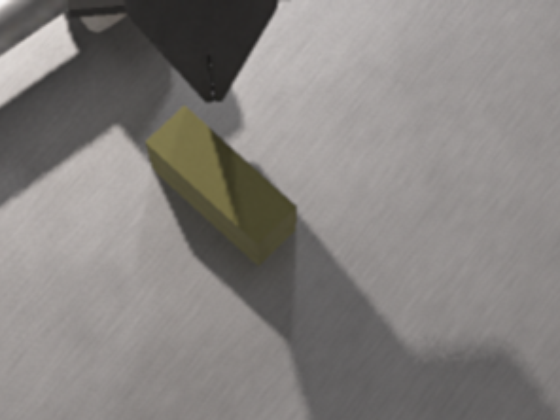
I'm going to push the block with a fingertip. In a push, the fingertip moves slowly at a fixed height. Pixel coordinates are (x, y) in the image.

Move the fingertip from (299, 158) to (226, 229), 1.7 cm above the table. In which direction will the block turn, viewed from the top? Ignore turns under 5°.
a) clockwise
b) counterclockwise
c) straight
a
